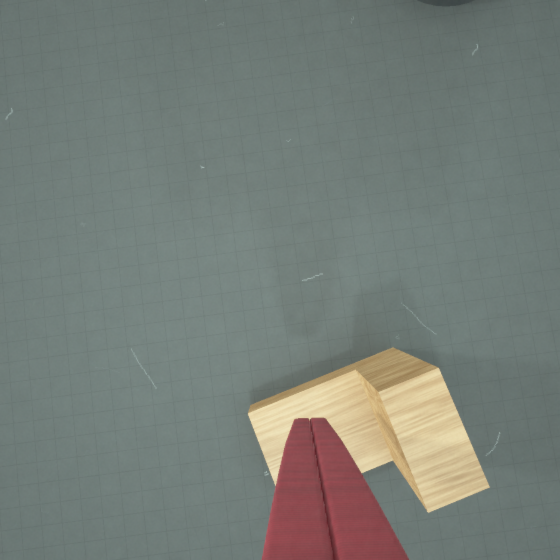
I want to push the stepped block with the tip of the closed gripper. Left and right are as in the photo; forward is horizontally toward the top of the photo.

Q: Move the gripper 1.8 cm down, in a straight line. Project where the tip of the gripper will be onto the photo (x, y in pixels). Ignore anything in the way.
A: (307, 410)

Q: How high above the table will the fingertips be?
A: 3.3 cm

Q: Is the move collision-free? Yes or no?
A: Yes

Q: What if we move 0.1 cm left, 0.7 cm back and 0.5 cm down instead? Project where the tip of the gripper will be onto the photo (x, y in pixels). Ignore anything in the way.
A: (306, 433)

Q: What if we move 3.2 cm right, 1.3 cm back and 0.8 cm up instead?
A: (385, 463)
